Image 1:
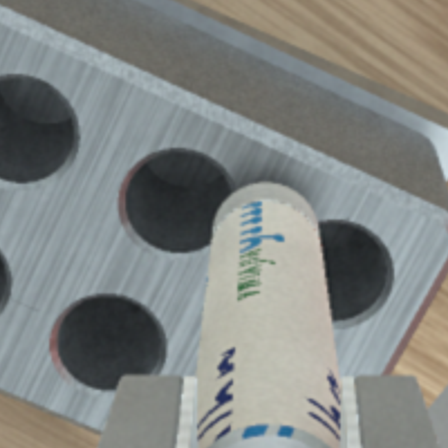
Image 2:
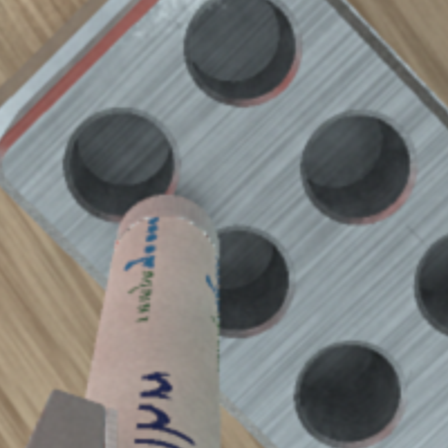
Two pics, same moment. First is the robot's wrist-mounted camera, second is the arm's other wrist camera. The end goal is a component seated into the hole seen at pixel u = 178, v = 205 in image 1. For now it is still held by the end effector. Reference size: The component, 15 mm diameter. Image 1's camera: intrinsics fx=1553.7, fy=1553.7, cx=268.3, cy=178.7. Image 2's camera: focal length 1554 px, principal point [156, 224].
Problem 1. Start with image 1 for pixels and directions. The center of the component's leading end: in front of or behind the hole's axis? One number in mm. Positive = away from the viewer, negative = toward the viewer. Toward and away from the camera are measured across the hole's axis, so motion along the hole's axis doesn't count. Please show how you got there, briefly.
Image 1: leading end at [265, 232], hole at [178, 205]
Image 2: leading end at [167, 241], hole at [238, 282]
Let g be the gap along the axis, d the offset away from image 1's camera, and s the offset to the right in image 1
s ≈ 12.6 mm
In image 1 it looks 1.9 mm out along the axis: 0.36 g + 0.93 d - 0.07 s = 1.9
In image 2 it looks -8.5 mm out along the axis: 0.23 g - 0.75 d - 0.62 s = -8.5
Solving: g = 3.0 mm, d = 1.8 mm
Answer: 1.8
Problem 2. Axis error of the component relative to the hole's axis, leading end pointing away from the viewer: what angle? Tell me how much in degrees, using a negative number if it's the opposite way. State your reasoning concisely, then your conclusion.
If it were straight, the component would be seen about 22° from end-on
It's seen about 15° from end-on
Its back end leans 22 - 15 = 7° toward the viewer, so its leading end points away from the viewer
Answer: 7
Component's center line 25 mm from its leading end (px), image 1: [266, 284]
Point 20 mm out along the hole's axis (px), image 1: [170, 260]
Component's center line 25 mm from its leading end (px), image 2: [162, 299]
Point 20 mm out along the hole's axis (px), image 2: [247, 315]
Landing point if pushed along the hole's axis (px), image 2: [166, 237]
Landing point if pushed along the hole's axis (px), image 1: [265, 224]
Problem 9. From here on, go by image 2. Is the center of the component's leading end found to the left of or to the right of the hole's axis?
Left
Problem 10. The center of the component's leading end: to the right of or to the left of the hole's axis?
Left
